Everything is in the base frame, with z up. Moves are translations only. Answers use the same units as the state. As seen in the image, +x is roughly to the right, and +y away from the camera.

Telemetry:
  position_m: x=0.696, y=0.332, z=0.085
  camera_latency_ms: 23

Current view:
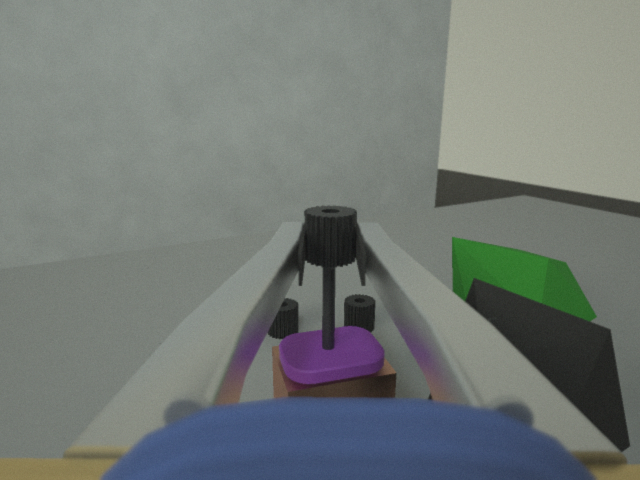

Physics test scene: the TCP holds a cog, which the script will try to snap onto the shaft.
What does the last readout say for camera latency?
23 ms

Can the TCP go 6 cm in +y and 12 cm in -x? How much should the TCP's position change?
x=-0.120, y=0.060, z=0.000
